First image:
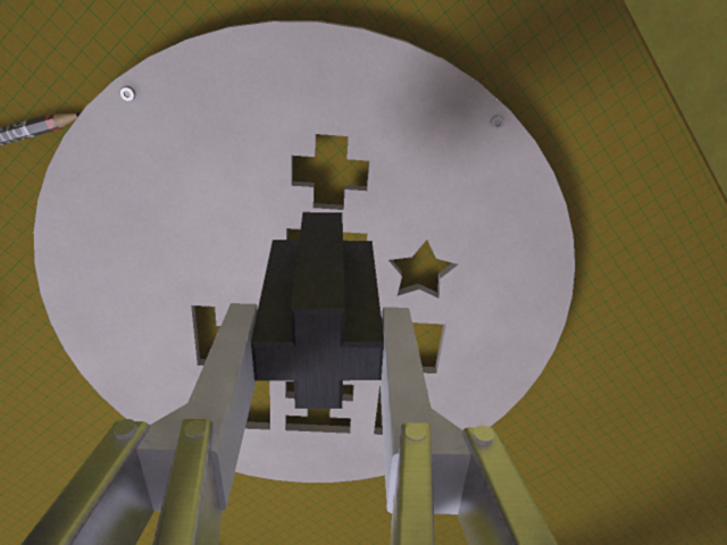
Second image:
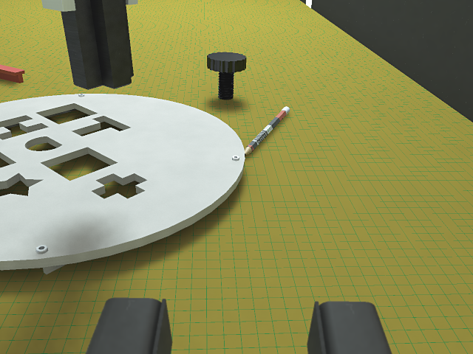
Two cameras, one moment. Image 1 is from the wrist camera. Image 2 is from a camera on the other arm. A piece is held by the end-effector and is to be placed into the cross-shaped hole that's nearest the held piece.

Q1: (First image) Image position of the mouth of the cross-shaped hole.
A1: (330, 173)
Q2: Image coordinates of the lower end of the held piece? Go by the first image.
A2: (322, 255)
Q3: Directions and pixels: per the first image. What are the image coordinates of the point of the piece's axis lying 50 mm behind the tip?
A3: (319, 335)
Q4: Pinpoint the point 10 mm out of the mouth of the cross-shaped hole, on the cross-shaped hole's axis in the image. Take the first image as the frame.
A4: (329, 180)
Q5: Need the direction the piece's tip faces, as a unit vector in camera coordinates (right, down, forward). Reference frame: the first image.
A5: [-0.05, -0.53, 0.85]
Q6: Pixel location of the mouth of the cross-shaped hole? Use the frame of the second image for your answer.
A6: (120, 185)
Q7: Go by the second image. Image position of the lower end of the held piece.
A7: (104, 81)
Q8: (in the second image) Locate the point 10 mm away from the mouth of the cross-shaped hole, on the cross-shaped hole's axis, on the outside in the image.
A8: (118, 173)
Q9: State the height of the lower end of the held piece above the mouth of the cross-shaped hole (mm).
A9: 78.0 mm
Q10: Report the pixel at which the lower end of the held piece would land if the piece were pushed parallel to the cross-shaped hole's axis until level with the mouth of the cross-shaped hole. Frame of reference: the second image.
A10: (115, 183)
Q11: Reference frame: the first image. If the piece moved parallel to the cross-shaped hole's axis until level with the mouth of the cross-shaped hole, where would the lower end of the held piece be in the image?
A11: (330, 181)
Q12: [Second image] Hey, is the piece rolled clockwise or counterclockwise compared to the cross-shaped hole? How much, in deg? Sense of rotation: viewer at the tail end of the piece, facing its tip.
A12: counterclockwise, 2°
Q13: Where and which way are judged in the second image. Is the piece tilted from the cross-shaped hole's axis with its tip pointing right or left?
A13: right
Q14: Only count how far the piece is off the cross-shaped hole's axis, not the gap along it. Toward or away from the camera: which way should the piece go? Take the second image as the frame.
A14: Toward the camera
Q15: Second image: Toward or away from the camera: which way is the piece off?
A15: Away from the camera
